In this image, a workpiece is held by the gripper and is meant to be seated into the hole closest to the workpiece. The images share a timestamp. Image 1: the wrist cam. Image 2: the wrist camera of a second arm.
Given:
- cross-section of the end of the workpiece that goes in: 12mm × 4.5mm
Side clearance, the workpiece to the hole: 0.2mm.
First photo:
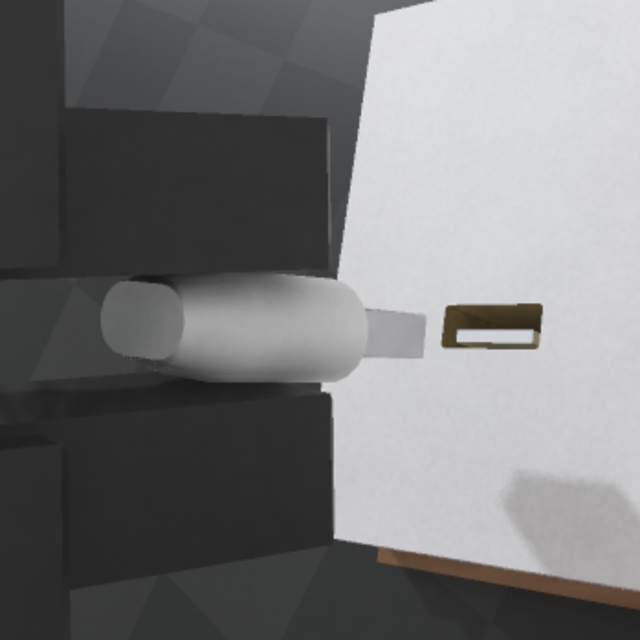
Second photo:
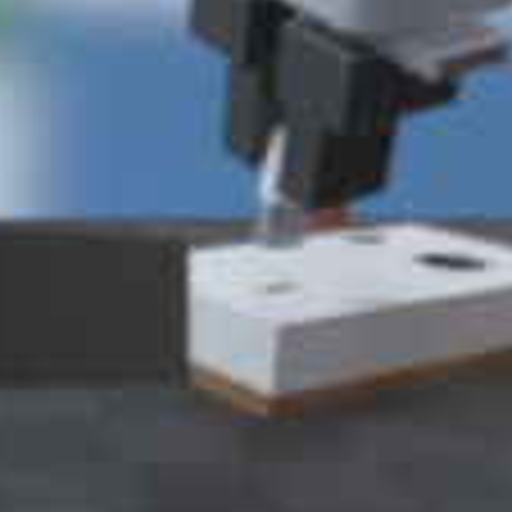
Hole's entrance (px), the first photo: (490, 326)
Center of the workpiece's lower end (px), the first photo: (378, 331)
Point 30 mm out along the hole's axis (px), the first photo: (306, 251)
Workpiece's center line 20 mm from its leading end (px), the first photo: (248, 324)
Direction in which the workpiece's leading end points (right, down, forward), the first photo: [0.71, 0.10, 0.70]
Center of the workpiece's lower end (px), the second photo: (276, 246)
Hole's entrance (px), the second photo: (279, 288)
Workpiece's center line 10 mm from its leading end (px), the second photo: (286, 208)
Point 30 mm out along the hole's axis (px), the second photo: (289, 169)
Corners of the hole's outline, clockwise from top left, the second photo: (253, 288), (290, 283), (303, 287), (267, 293)
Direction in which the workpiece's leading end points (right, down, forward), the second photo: [-0.18, 0.89, 0.43]
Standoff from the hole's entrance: 1.20 cm
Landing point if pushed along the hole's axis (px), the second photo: (272, 293)
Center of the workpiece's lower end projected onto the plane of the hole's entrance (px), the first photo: (446, 355)
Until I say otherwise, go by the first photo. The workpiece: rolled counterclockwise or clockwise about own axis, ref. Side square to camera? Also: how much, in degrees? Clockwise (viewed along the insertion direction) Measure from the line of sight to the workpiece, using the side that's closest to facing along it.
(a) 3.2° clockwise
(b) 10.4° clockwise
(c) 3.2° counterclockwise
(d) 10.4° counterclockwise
a
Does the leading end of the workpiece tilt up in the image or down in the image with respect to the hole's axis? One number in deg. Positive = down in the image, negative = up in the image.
-10.1
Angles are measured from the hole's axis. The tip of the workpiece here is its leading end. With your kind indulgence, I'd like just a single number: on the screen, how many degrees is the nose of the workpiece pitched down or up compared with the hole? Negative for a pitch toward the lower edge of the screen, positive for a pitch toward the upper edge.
+10.1°
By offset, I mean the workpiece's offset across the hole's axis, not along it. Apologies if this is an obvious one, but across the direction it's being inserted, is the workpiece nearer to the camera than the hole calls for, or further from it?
further
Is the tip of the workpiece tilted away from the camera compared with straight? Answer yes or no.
yes
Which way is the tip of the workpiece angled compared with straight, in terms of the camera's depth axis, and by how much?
Away from the camera, 5.8°
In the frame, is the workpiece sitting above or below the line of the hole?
Below
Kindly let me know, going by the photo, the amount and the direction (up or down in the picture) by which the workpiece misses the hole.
Down, 4.7 mm
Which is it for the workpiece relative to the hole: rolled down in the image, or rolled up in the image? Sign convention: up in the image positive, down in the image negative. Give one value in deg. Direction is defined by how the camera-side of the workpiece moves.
-5.0
